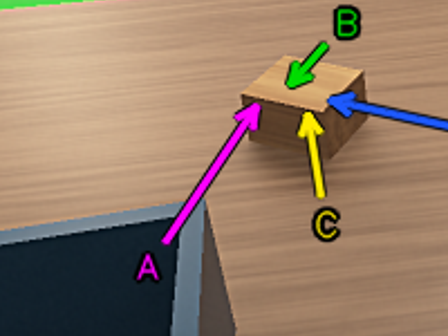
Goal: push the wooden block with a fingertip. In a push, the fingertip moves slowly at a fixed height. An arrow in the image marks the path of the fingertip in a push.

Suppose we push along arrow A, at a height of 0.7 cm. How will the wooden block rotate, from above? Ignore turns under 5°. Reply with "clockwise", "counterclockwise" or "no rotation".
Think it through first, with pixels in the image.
The push goes from [166, 241] to [255, 107].
In the image, it goes mostly up.
The center of mass is at [306, 106].
The push's line passes left of the center of mass.
Pushing up, left of the center of mass, turns it clockwise.
Answer: clockwise
